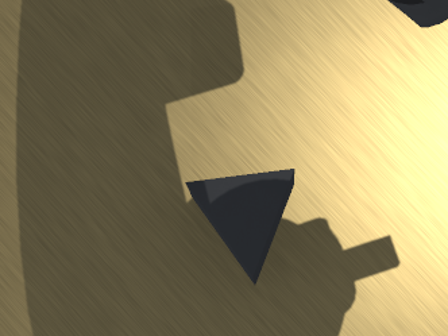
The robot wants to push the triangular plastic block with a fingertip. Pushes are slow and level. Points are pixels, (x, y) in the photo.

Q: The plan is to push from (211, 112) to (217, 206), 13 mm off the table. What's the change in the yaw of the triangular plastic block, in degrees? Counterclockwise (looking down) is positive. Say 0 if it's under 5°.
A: 18

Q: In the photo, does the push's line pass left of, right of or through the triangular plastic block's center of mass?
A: Left of it

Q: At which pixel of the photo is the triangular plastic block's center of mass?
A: (245, 215)

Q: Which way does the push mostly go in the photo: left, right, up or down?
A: down
